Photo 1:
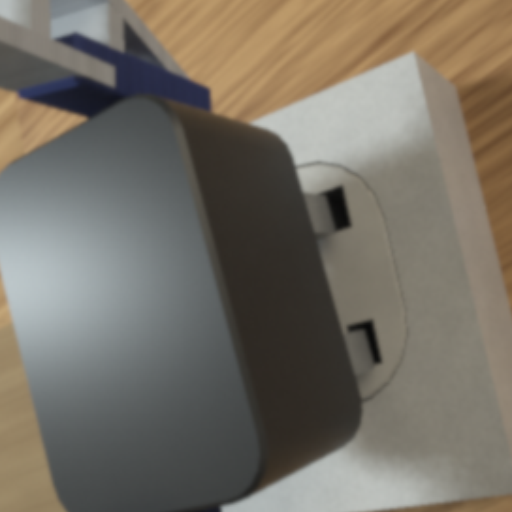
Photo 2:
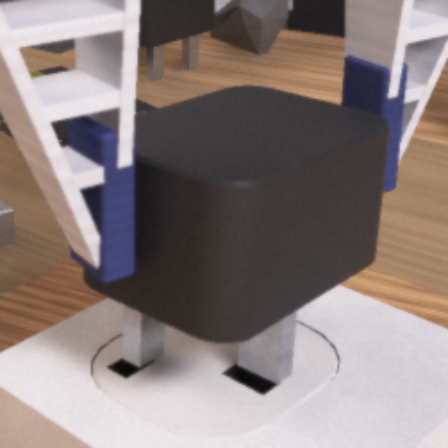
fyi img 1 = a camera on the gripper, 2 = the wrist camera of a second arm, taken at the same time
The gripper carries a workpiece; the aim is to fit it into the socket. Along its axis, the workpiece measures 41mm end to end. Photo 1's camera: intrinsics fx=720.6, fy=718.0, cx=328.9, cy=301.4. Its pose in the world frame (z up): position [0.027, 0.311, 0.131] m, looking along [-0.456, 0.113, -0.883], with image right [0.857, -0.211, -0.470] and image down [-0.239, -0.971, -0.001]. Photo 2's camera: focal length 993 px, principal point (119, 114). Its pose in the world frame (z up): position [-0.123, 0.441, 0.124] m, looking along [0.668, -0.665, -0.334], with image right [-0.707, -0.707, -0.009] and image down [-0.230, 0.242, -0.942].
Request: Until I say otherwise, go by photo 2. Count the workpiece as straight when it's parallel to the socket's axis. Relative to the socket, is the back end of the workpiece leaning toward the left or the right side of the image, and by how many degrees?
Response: Toward the right side, 2 degrees
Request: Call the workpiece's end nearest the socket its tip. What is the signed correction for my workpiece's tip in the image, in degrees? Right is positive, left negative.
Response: 2°
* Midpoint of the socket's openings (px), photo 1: (298, 291)
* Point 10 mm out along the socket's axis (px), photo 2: (217, 308)
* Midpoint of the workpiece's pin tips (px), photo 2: (227, 355)
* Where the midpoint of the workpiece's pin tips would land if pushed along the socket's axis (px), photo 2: (227, 360)
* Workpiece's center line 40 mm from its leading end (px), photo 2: (243, 130)
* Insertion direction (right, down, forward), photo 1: [0.47, 0.00, 0.88]
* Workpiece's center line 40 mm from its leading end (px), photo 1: (114, 319)
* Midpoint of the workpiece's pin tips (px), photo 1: (290, 301)
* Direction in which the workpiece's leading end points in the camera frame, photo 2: [-0.03, 0.96, 0.29]
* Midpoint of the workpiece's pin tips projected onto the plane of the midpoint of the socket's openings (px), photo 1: (293, 301)
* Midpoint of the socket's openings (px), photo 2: (215, 360)
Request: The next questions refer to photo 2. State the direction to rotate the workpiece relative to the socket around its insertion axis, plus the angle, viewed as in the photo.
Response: clockwise, 2°
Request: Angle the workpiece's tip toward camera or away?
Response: away
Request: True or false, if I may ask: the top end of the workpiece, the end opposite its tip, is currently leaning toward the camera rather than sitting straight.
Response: False
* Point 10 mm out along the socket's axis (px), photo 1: (265, 290)
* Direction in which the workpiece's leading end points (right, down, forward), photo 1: [0.46, -0.05, 0.89]
